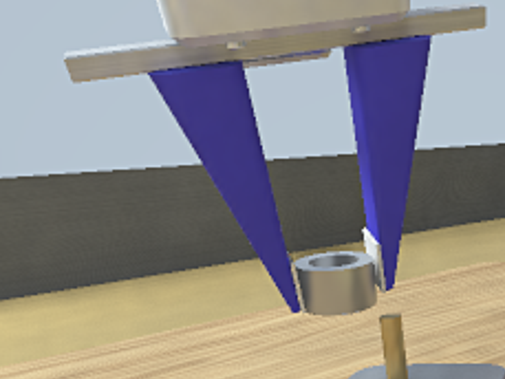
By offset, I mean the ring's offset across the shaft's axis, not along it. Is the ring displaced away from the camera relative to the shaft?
Yes

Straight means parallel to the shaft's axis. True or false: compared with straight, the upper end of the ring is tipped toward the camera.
True

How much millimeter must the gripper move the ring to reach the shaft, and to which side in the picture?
17.2 mm to the right
